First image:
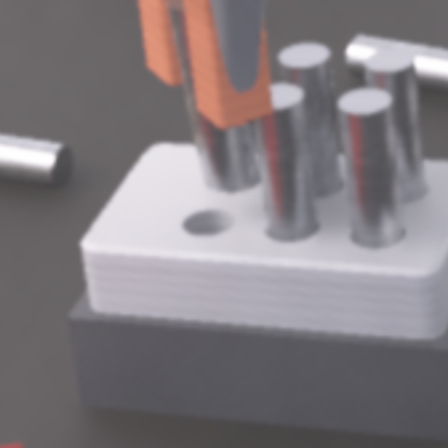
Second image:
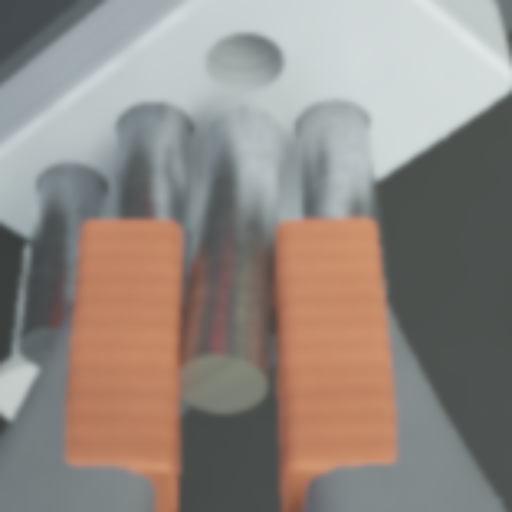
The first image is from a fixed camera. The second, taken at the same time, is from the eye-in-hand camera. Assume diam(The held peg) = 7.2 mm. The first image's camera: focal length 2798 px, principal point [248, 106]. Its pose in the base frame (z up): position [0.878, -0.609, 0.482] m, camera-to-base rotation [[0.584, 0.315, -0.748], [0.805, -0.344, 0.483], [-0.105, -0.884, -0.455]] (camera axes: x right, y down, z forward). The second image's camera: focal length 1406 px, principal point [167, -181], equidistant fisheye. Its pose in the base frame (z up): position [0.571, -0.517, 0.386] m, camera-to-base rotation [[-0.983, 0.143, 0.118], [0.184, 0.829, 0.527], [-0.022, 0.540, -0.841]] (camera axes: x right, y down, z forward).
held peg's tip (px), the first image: [227, 176]
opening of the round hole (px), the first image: [208, 222]
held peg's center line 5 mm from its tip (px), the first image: [222, 148]
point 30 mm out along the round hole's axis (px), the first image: [184, 33]
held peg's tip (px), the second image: [246, 136]
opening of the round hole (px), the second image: [244, 62]
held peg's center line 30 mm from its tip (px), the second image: [221, 379]
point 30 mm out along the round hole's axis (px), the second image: [251, 313]
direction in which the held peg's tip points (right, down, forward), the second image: [0.11, -0.45, 0.88]
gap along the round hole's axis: 6.2 mm
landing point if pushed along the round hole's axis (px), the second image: [245, 91]
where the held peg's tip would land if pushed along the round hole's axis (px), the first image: [232, 214]
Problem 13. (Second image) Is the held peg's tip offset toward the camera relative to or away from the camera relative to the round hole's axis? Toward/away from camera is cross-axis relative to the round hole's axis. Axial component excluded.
away
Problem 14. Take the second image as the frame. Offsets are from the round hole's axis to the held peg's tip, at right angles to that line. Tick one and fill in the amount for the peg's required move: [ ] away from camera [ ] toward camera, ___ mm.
Toward camera, 3.9 mm
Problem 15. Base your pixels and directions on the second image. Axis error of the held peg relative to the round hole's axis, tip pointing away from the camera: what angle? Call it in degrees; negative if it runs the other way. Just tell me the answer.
6
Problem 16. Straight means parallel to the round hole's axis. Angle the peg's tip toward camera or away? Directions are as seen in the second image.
toward
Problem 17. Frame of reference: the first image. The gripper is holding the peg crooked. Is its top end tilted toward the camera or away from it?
toward
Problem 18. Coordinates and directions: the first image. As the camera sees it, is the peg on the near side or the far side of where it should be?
the far side
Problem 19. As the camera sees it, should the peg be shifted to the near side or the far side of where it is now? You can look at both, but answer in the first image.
the near side
